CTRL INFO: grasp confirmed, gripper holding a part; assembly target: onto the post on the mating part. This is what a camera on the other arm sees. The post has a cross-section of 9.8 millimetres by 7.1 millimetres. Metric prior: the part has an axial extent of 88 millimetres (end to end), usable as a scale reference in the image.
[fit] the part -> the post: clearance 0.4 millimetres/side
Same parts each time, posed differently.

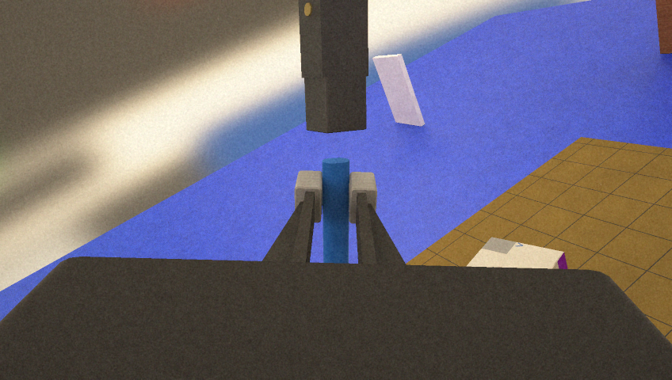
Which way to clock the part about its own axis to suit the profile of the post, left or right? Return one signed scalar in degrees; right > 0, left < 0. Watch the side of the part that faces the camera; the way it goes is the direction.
-21.0
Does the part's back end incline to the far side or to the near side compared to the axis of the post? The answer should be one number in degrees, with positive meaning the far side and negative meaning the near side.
+5.3
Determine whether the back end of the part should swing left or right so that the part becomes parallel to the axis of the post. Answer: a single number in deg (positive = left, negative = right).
-1.4
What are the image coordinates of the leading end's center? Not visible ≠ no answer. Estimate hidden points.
(336, 129)
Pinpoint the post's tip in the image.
(335, 160)
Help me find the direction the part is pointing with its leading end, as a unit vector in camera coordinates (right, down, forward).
[0.03, 0.97, 0.23]

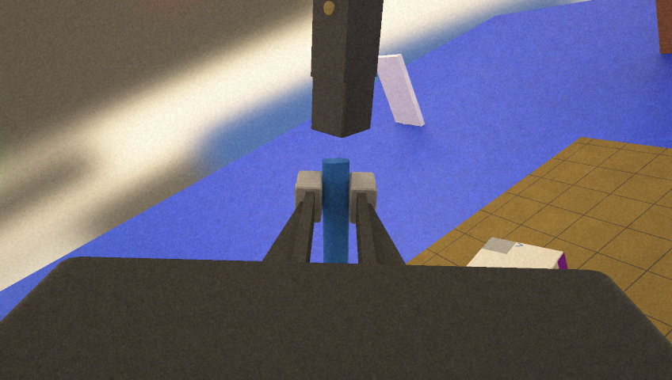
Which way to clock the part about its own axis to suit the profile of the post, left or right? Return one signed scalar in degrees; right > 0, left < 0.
-38.9
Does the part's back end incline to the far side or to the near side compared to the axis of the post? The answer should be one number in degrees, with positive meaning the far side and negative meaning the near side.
-5.3
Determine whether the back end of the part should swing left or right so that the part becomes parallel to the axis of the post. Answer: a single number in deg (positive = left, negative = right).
+3.3
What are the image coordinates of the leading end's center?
(341, 128)
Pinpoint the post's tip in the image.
(335, 160)
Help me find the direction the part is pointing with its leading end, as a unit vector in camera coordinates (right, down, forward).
[-0.05, 0.91, 0.41]
